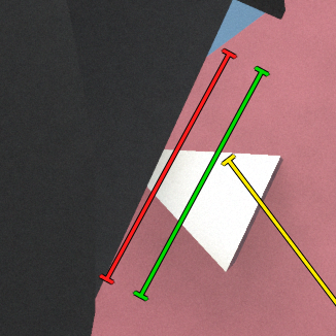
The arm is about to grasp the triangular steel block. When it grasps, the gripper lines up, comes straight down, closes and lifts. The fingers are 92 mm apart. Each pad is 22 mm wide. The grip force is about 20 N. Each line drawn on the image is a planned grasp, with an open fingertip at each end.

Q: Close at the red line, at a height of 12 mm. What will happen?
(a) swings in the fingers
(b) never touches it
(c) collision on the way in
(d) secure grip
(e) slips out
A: d
